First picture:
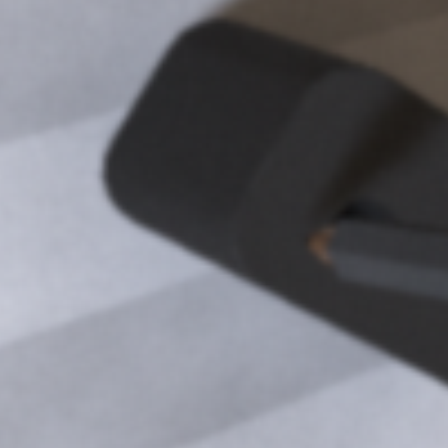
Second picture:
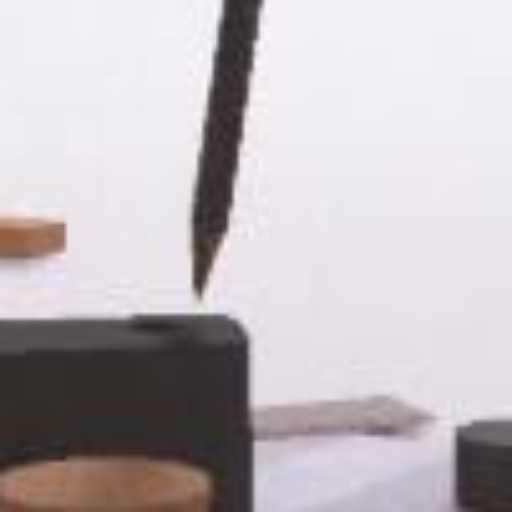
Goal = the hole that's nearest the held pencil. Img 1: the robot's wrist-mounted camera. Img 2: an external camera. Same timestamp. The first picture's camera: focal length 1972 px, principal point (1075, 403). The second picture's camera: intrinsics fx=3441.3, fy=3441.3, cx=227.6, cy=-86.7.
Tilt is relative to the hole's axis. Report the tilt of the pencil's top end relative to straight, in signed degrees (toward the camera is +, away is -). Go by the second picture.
+5.1°
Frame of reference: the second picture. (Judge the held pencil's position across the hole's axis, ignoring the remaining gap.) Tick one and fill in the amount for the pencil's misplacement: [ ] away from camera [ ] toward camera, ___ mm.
Away from camera, 4.7 mm
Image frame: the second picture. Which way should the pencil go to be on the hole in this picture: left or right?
left
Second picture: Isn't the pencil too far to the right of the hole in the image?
Yes
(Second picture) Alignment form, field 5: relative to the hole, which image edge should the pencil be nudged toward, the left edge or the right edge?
Left edge
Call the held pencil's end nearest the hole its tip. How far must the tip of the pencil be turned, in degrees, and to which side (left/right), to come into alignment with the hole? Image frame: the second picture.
8.9 degrees, right
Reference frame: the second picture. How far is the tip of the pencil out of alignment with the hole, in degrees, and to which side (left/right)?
8.9 degrees, left
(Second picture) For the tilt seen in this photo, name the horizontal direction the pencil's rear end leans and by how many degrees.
Right, 8.9°
